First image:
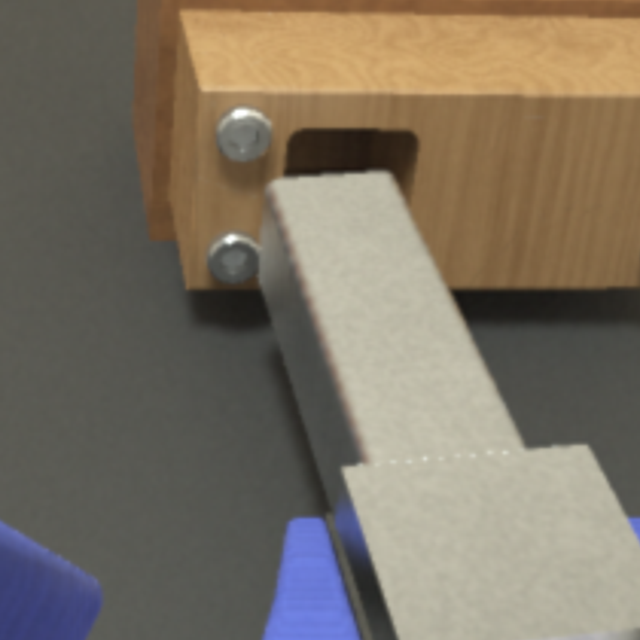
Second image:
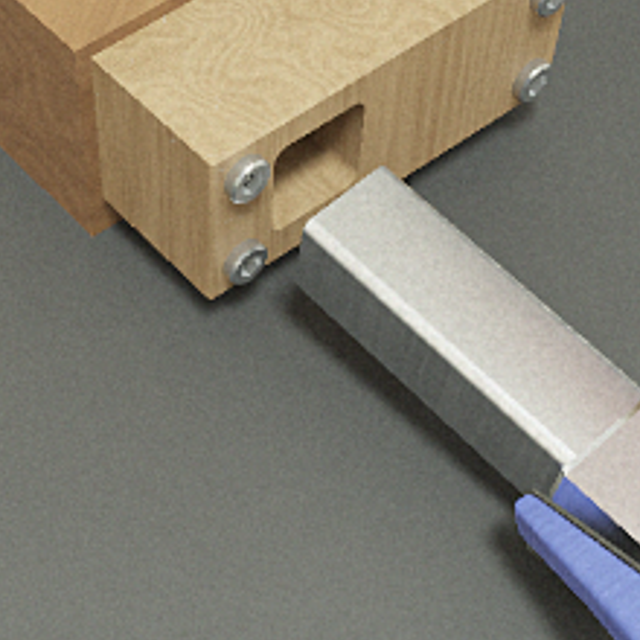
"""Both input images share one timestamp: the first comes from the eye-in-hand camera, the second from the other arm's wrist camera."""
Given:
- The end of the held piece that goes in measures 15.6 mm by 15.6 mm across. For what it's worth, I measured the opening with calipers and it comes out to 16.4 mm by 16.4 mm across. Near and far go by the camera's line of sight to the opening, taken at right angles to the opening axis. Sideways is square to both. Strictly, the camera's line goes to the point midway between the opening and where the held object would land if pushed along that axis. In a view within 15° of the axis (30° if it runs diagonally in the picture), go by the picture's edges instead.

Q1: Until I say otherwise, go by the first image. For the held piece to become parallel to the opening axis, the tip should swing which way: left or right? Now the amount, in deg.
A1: 0 degrees
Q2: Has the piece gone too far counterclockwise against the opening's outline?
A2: Yes
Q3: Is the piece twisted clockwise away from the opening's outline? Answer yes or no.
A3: No
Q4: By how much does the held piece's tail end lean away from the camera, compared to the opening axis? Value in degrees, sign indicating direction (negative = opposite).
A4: 8
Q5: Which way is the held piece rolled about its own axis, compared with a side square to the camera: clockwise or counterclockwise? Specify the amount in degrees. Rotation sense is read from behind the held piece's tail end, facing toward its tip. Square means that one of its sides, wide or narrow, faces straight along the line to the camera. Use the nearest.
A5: clockwise, 22 degrees
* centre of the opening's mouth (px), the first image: [347, 189]
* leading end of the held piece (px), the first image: [326, 230]
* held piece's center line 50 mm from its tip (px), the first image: [455, 559]
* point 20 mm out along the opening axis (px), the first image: [383, 271]
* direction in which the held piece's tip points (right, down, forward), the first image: [-0.15, -0.57, 0.81]
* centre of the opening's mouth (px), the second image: [317, 167]
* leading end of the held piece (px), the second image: [339, 225]
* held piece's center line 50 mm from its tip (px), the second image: [614, 472]
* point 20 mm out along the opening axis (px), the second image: [415, 251]
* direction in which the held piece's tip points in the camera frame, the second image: [-0.65, -0.68, 0.33]
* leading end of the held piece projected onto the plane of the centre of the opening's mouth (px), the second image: [293, 185]
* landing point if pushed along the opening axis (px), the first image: [311, 192]
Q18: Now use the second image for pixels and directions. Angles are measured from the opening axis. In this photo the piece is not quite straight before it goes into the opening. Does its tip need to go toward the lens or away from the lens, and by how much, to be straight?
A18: Away from the lens, 8°
